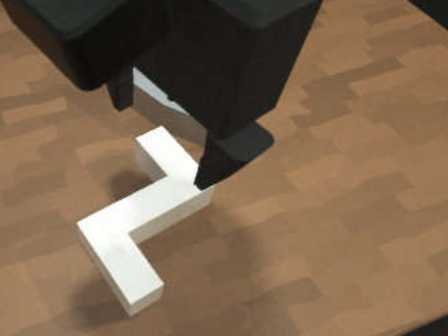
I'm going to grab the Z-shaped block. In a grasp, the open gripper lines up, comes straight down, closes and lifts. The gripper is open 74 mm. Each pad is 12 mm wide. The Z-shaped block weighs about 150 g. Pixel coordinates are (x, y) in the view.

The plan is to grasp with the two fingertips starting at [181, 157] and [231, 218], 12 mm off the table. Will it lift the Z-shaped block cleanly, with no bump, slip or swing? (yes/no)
no
